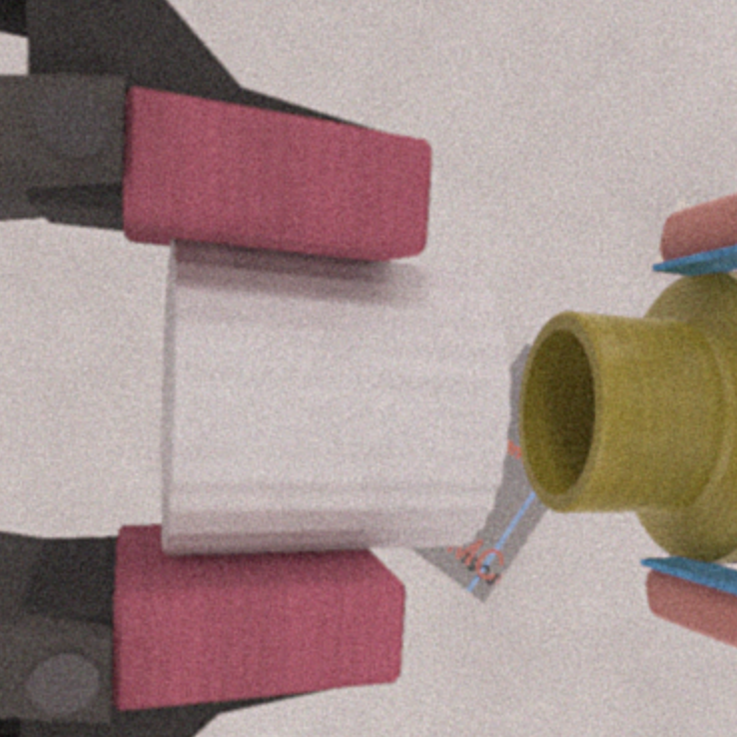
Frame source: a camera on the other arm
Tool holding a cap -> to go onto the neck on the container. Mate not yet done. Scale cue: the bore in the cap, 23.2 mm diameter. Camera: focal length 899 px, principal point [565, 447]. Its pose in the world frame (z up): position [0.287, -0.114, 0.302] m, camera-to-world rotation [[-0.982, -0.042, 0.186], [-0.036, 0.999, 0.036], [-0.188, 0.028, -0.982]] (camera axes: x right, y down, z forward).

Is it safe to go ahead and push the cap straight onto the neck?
Yes. It's lined up and straight, so slide it straight on.
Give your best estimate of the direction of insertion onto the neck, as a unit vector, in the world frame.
[-0.80, 0.00, -0.60]
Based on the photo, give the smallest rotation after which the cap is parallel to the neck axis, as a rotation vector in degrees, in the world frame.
[0, 0, 0]
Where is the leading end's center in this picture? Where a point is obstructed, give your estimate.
[457, 408]
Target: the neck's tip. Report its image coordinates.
[556, 412]
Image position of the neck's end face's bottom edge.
[552, 509]
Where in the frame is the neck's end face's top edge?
[560, 314]
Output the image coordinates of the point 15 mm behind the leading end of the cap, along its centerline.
[309, 402]
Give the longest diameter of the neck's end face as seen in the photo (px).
195
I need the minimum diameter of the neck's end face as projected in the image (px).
84
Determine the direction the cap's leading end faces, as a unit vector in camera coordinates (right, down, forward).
[0.90, 0.02, 0.44]
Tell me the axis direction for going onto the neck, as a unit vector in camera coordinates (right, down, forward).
[0.90, 0.02, 0.44]
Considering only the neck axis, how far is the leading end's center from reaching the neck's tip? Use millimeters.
11.3 mm
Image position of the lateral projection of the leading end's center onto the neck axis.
[457, 408]
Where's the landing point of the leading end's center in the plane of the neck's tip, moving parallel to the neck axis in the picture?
[556, 412]
